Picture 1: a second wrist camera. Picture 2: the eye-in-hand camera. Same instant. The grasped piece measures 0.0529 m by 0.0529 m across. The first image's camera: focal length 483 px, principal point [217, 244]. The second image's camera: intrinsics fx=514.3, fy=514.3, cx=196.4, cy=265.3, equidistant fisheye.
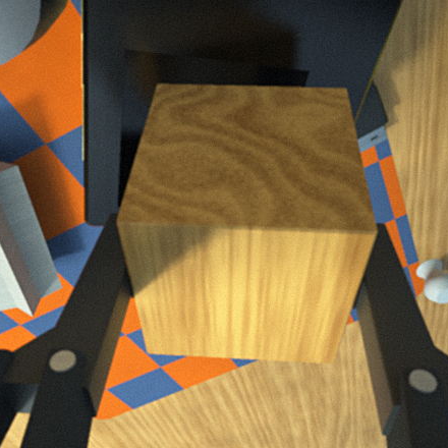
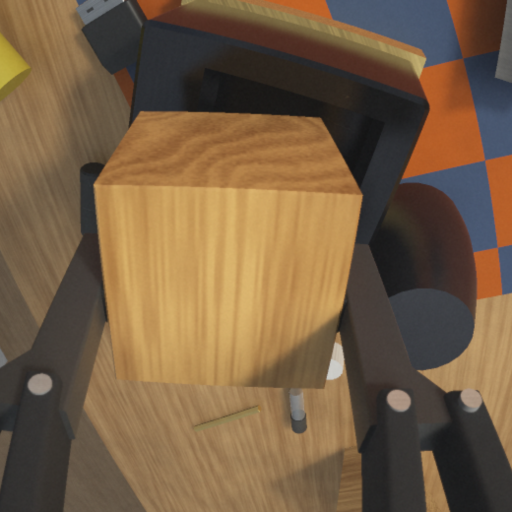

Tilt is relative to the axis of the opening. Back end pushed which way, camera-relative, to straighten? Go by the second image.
Away from the camera.
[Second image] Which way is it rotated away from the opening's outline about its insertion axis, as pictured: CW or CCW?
CCW
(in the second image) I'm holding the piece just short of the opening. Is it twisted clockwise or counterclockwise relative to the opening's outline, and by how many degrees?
Counterclockwise, 11 degrees.
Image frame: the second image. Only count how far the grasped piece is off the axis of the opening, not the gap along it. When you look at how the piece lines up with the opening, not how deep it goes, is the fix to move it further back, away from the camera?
No
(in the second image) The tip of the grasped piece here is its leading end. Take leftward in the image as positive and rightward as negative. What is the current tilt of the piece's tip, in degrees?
10°
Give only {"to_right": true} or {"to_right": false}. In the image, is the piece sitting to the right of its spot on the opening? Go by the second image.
{"to_right": false}
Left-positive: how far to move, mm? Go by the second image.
-10.3 mm
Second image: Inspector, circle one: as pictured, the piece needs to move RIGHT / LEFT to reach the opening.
Right
